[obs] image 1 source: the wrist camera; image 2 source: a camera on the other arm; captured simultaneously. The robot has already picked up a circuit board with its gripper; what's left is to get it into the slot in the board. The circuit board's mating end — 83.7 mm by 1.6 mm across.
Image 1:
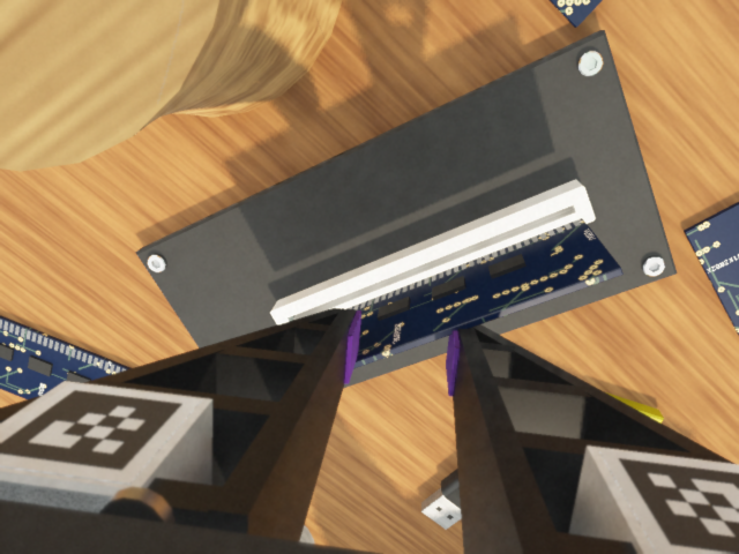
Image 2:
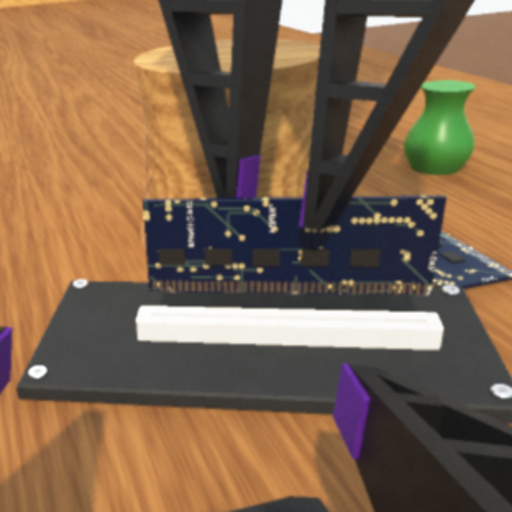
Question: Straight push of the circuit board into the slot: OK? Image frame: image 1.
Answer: Yes. It's lined up and straight, so guide it straight in.
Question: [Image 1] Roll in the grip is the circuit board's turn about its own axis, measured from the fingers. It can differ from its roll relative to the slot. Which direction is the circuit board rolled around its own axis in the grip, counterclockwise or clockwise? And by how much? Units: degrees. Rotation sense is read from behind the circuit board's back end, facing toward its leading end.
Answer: Counterclockwise, 30 deg
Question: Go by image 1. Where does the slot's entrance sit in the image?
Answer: (421, 269)
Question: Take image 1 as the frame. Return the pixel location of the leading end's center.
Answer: (420, 282)
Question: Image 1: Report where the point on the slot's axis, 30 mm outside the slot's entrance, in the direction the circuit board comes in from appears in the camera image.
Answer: (417, 321)
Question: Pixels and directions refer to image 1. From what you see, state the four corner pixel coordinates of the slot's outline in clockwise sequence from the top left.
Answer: (291, 316), (568, 206), (571, 214), (294, 322)
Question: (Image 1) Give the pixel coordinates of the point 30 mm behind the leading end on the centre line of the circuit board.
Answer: (416, 342)
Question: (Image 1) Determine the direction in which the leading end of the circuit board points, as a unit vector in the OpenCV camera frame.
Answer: [0.11, -0.40, 0.91]
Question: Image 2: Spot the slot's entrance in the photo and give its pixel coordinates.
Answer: (283, 317)
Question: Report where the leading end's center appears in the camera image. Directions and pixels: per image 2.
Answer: (284, 292)
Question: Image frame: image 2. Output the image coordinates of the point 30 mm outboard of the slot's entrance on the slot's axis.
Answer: (287, 229)
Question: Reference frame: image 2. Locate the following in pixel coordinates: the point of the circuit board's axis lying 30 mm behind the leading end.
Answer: (288, 200)
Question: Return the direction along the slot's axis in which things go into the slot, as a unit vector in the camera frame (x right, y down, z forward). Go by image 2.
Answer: [0.07, 0.87, 0.49]
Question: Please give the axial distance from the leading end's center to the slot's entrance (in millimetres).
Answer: 9.1 mm
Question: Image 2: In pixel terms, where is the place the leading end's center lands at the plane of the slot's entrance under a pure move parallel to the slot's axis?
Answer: (283, 317)
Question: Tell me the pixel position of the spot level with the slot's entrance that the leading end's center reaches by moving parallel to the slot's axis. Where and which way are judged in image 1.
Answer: (421, 269)
